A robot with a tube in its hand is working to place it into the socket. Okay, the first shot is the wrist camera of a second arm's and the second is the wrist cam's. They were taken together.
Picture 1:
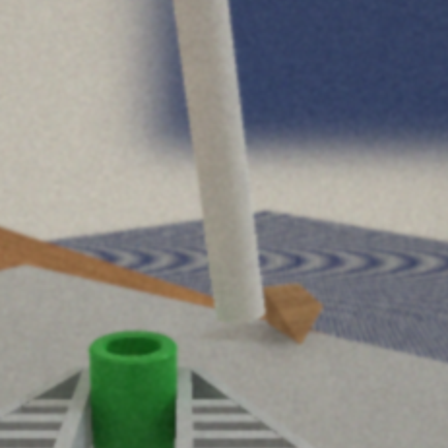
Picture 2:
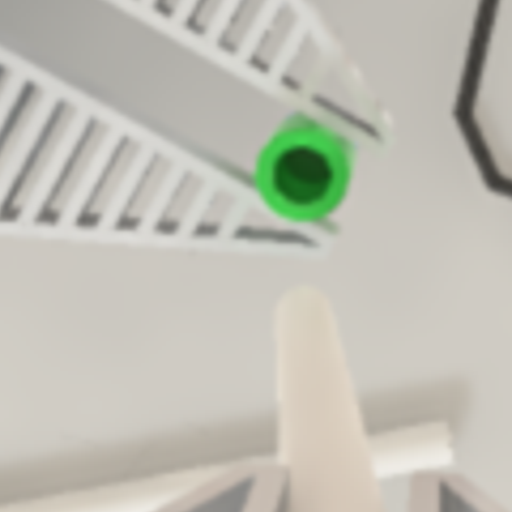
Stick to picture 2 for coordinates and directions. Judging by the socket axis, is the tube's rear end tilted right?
yes

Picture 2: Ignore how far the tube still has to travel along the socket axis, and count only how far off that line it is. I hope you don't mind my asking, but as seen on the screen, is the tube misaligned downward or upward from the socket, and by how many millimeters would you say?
Downward, 20.4 mm

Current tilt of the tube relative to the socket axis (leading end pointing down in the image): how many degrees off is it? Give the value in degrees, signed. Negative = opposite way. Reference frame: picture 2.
6

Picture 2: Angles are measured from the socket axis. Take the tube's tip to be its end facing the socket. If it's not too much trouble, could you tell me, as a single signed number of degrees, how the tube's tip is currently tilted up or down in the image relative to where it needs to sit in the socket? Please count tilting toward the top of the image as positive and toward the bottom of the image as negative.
-6°
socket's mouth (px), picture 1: (133, 344)
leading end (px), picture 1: (240, 315)
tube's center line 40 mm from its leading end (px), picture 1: (209, 72)
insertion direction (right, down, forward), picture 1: [0.00, 0.96, 0.27]
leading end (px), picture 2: (303, 314)
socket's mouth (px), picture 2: (302, 175)
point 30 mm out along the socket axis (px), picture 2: (283, 215)
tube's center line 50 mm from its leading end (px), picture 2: (313, 380)
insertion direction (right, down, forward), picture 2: [-0.01, -0.22, 0.98]
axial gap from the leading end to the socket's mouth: 1.4 mm
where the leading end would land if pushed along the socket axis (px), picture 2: (304, 311)
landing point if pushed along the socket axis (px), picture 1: (240, 322)

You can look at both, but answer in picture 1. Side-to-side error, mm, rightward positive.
17.5 mm

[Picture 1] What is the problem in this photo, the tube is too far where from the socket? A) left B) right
B
